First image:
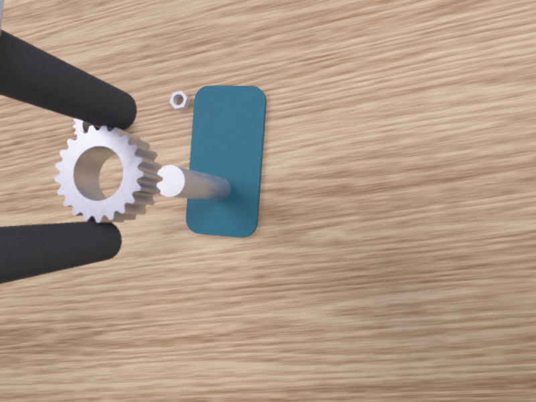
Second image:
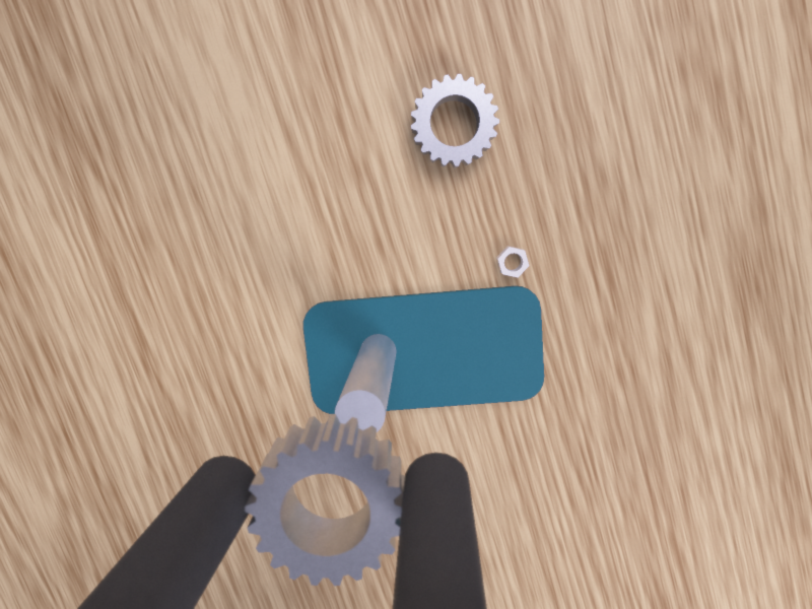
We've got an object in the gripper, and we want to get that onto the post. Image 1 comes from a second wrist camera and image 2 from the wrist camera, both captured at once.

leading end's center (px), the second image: (333, 481)
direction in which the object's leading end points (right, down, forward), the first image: [0.18, 0.05, 0.98]
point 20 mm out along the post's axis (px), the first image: (144, 176)
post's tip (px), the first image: (169, 181)
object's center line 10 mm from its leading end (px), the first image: (102, 174)
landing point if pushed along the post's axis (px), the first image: (170, 185)
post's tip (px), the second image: (360, 414)
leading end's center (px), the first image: (121, 178)
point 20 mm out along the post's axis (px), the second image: (350, 446)
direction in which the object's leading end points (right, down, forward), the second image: [-0.01, -0.20, 0.98]
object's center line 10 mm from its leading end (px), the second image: (327, 508)

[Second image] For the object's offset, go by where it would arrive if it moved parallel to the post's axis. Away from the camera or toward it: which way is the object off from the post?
away

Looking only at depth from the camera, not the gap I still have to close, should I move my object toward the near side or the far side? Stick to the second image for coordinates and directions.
Toward the near side.
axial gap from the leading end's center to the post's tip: 35.0 mm
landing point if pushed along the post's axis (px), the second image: (353, 417)
